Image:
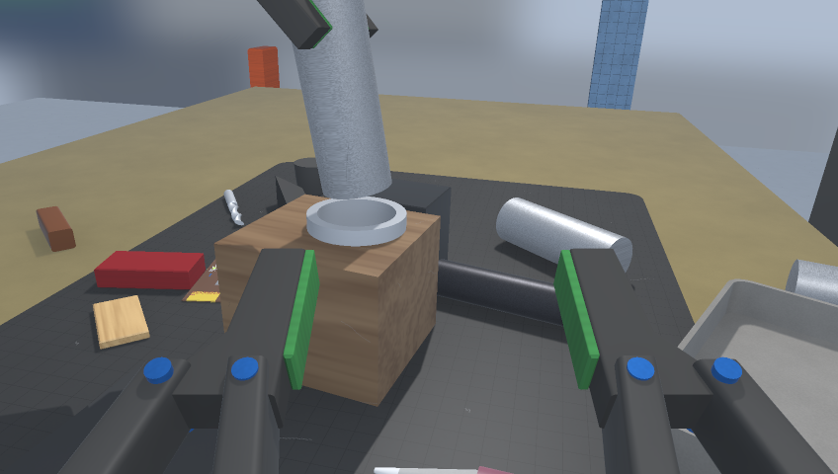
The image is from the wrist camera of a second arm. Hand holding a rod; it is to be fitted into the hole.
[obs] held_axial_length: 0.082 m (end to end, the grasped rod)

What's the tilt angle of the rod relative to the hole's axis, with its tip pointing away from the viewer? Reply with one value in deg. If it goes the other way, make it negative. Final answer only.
1

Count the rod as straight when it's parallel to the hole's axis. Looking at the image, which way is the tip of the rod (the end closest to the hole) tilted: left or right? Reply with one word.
right

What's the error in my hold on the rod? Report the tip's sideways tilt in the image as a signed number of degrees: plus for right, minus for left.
9°

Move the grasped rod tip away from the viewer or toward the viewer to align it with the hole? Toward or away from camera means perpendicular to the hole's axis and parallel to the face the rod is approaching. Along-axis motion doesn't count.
toward

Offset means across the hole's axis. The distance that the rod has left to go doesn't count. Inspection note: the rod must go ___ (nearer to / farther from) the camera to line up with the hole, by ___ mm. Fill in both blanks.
Nearer to, 3 mm
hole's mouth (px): (356, 212)
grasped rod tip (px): (357, 186)
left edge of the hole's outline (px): (317, 212)
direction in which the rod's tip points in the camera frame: [0.13, 0.90, 0.41]
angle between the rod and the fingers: 36°
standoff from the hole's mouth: 11 mm
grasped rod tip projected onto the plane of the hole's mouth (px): (357, 209)
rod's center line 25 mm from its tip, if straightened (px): (356, 128)
